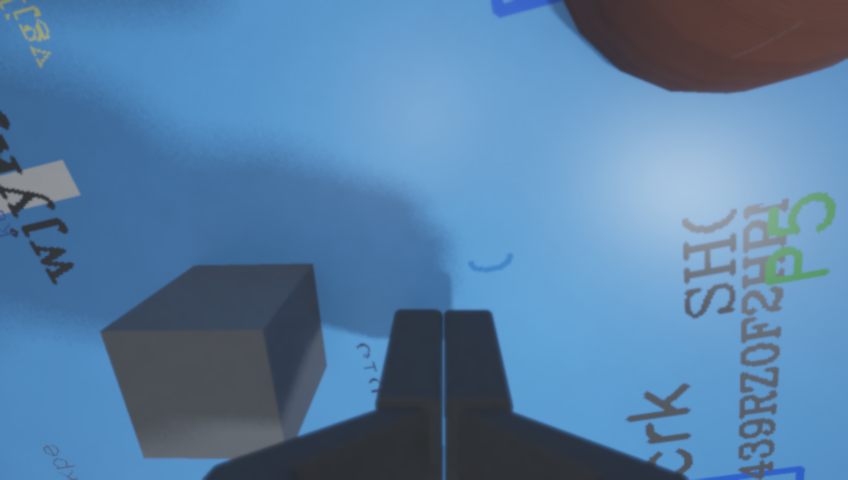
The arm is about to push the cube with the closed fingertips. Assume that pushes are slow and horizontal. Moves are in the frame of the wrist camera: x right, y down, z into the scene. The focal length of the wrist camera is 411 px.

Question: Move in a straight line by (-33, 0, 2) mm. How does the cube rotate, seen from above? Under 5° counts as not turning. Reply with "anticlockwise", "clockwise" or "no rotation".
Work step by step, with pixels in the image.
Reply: The push goes from (443, 344) to (290, 344).
In the image, it goes mostly left.
The center of mass is at (236, 352). Projected to the push's height, it's at (240, 346).
The push's line passes through the center of mass.
Pushing left, through the center of mass, slides it with almost no turn.
Answer: no rotation
